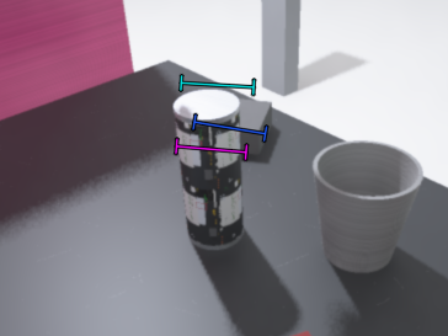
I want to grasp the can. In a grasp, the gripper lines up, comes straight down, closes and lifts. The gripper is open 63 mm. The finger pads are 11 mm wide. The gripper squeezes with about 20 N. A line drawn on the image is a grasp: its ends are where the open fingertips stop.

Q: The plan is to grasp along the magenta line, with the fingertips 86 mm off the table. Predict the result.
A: It's held firmly, and lifts cleanly.
